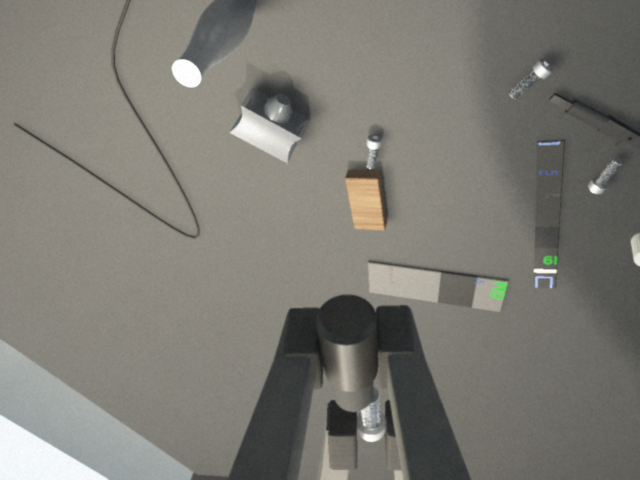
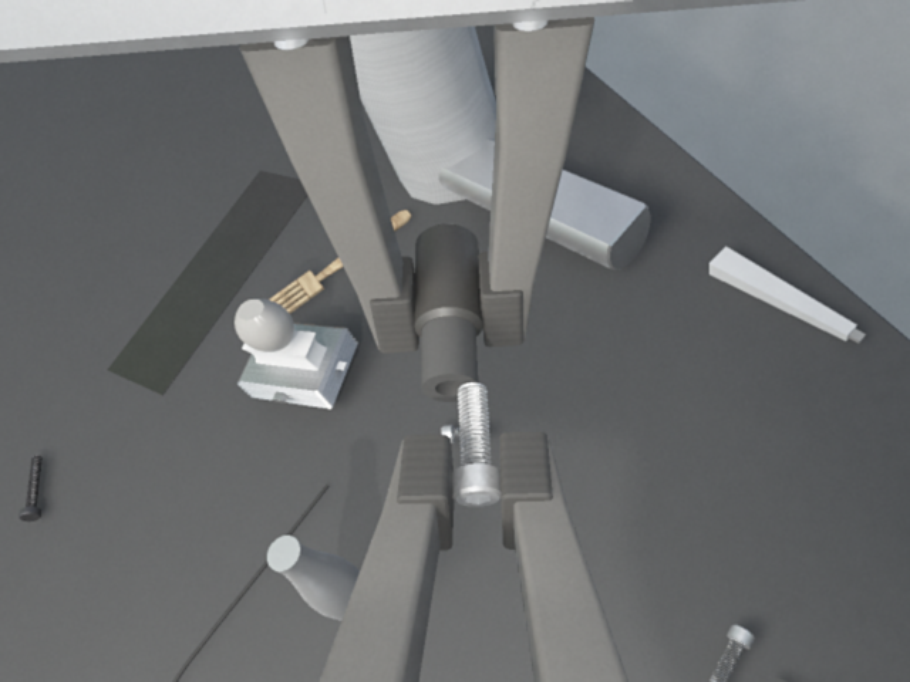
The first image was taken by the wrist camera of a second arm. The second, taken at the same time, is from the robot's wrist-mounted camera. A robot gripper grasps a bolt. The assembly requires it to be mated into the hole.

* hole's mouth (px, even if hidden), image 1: (353, 392)
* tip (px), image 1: (369, 394)
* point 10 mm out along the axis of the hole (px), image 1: (355, 408)
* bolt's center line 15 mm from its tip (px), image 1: (370, 416)
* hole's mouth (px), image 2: (450, 388)
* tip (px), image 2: (472, 389)
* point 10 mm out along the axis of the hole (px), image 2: (451, 432)
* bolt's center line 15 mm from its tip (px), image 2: (475, 457)
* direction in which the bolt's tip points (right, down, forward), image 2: [-0.03, -0.84, 0.54]
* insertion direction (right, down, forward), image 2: [-0.02, -0.84, 0.55]
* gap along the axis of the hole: 0.0007 m
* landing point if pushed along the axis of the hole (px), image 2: (472, 386)
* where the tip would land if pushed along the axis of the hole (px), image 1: (369, 393)

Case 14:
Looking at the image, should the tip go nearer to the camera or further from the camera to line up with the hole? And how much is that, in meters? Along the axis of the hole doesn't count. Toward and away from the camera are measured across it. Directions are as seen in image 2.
further, 0.0005 m

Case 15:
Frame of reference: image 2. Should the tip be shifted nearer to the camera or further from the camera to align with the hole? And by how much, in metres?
further, 0.0005 m

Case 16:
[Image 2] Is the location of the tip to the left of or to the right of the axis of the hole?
right

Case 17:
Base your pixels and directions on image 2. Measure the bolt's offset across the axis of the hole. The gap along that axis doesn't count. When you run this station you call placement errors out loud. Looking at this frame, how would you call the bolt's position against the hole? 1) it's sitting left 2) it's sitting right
2
